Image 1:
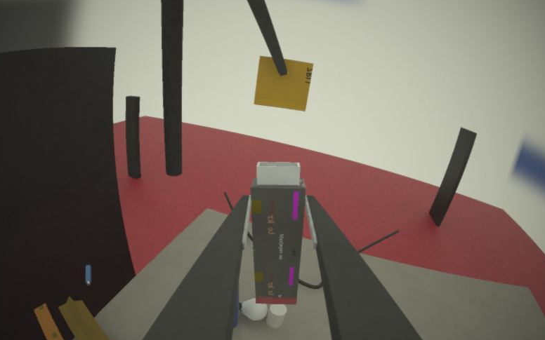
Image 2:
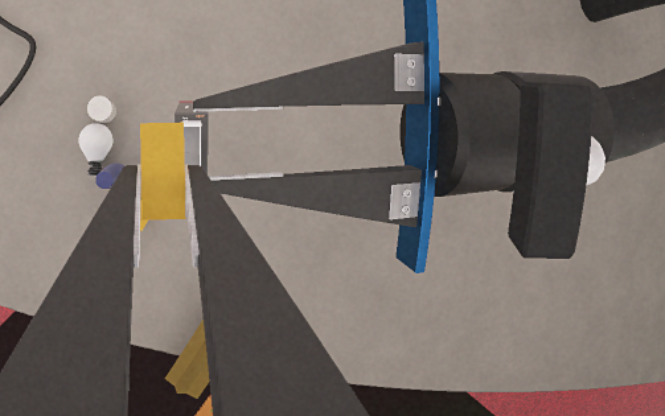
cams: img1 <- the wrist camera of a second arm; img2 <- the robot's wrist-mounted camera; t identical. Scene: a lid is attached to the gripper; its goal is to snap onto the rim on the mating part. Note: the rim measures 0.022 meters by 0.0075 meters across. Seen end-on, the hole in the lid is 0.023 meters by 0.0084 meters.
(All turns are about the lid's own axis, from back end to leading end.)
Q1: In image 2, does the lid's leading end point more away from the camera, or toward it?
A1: away
